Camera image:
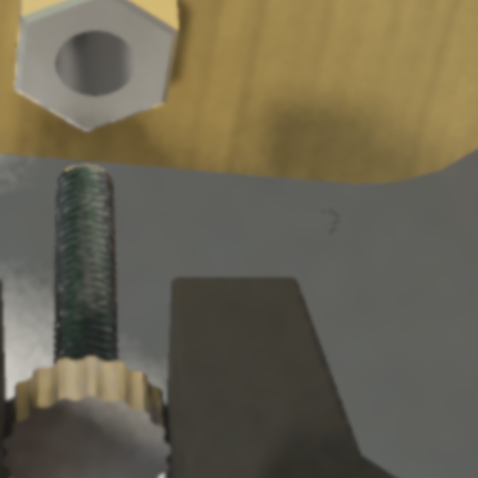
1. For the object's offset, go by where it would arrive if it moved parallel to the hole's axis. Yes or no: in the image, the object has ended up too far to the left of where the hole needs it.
Yes

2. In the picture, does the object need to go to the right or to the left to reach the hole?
It needs to go to the right.

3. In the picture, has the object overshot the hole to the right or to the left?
It has overshot to the left.

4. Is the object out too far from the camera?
Yes

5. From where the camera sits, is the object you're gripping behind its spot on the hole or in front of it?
Behind
